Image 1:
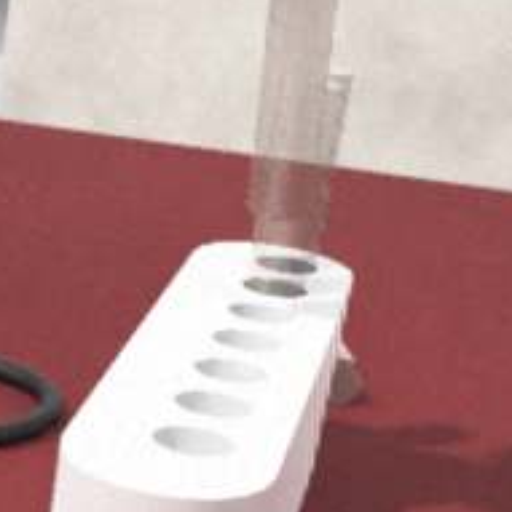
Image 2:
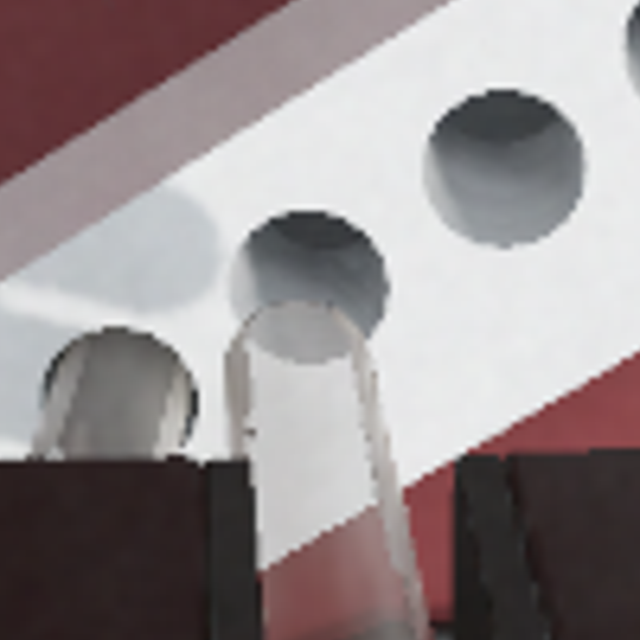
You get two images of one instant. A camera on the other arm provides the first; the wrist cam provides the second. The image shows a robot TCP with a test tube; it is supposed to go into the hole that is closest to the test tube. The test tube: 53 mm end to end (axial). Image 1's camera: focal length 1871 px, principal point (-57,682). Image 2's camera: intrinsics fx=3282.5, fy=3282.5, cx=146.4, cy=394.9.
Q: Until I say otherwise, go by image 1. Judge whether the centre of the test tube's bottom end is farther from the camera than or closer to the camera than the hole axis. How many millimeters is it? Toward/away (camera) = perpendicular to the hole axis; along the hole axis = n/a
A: 0 mm
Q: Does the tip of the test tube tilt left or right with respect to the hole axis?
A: right
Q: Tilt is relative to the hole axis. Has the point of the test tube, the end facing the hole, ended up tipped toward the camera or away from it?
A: Away from it
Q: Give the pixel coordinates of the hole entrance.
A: (260,313)
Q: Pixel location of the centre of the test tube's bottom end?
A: (278,212)
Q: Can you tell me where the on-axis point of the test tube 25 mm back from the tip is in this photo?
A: (301,21)
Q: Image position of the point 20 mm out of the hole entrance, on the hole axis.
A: (288,168)
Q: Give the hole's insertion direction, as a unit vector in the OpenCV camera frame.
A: [-0.10, 0.87, 0.48]
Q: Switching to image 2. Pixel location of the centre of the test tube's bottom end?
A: (297,365)
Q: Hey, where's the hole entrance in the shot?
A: (308,287)
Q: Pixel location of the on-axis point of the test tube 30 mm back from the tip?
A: (328,577)
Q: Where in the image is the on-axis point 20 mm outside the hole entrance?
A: (290,400)
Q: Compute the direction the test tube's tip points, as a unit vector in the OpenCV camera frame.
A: [-0.01, -0.34, 0.94]
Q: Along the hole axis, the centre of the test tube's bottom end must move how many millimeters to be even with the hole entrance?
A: 14 mm
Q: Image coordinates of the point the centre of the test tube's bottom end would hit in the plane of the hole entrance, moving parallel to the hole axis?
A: (309,289)
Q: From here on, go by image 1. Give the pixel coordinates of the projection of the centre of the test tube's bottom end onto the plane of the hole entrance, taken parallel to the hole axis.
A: (260,312)
